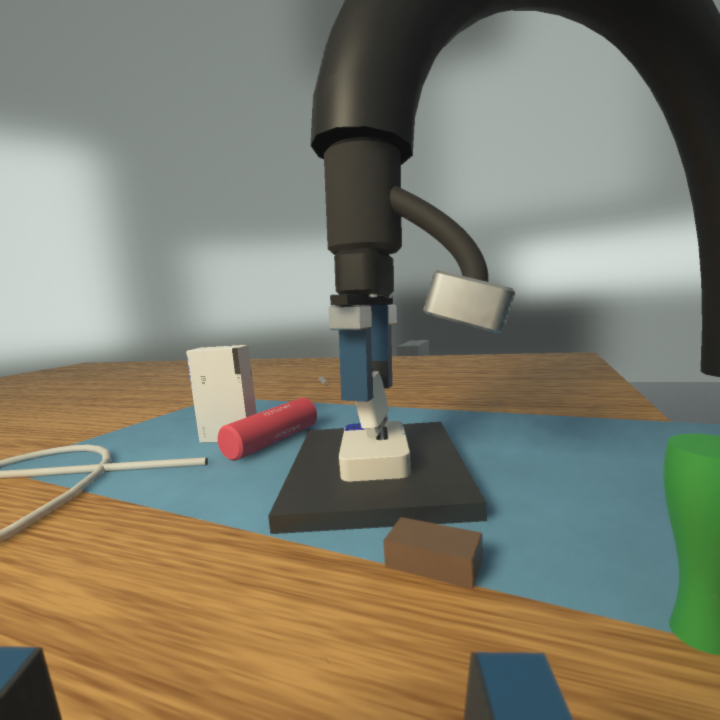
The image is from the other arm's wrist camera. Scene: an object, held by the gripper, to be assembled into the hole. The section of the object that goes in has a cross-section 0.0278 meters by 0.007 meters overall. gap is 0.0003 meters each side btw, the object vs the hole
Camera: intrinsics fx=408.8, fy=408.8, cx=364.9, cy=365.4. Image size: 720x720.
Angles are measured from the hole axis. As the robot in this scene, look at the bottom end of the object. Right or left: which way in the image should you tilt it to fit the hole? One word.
left
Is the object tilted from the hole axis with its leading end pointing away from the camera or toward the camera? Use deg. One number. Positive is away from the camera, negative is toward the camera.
4
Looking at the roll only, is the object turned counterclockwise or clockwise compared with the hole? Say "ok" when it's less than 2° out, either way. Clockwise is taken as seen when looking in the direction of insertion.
Clockwise
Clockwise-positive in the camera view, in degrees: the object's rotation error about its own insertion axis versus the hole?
20°
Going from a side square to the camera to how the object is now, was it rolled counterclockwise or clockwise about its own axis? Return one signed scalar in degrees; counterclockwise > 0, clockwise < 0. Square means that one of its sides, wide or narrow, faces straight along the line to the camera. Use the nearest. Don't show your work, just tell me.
-24
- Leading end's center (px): (378, 428)
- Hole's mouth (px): (381, 432)
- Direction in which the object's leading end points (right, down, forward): [0.24, 0.94, 0.23]
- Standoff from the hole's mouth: 3.2 mm
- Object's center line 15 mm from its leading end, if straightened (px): (376, 406)
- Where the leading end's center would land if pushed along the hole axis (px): (378, 432)
